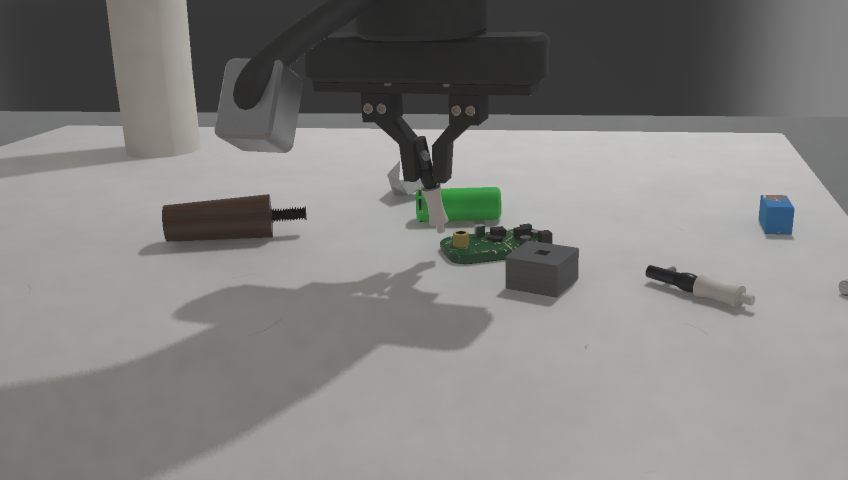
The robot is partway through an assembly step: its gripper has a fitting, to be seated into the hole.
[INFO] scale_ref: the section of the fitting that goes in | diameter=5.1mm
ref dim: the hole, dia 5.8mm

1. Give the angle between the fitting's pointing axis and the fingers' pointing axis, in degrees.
13 degrees

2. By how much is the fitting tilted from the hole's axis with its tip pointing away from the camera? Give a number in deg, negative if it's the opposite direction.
8

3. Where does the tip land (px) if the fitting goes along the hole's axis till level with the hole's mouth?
[441, 235]

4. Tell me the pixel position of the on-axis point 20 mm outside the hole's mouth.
[460, 200]

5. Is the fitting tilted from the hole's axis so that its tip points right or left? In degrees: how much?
right, 10 degrees

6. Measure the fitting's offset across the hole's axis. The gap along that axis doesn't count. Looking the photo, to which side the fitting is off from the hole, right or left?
Left

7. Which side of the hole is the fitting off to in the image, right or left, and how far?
Left, 11.9 mm

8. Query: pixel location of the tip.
[441, 231]

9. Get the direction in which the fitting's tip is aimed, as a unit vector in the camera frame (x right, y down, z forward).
[0.21, 0.87, 0.45]

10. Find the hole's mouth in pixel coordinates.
[460, 232]

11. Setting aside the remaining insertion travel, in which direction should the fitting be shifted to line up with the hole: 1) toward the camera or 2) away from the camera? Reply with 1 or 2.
2
